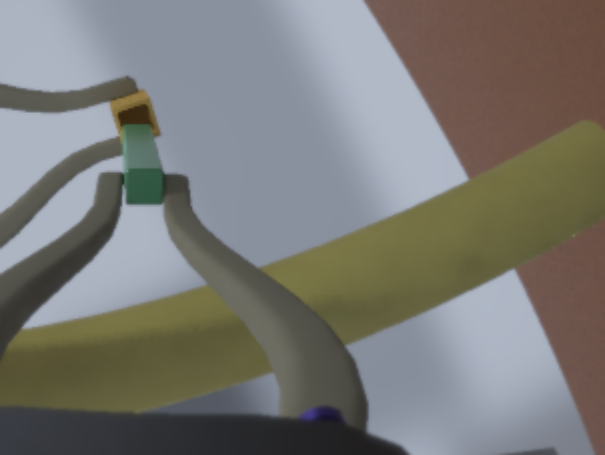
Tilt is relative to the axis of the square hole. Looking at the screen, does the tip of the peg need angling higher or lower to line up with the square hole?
Lower
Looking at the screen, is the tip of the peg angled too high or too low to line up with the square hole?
Too high
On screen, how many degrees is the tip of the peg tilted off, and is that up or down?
2°, up
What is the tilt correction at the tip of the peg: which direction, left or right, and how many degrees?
Left, 2°
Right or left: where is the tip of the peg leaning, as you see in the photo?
right
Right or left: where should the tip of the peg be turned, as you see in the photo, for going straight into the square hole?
left
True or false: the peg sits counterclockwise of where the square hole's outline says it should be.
False.
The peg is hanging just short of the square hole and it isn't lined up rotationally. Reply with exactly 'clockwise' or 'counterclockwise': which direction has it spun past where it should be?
clockwise
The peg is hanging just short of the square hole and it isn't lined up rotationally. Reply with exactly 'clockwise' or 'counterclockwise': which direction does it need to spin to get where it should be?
counterclockwise
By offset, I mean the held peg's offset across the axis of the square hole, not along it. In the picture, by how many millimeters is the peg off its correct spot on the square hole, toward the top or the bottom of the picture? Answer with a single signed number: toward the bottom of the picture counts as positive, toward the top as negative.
+4.2 mm
